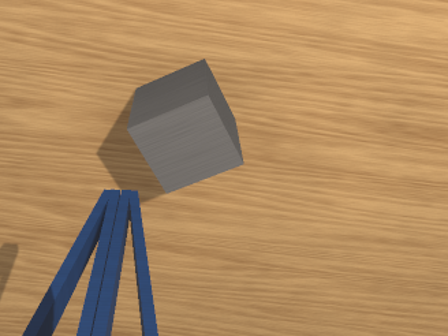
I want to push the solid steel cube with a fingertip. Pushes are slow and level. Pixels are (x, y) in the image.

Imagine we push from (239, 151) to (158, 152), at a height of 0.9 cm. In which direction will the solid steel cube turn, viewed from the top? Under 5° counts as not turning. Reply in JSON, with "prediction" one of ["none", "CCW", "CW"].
{"prediction": "CW"}
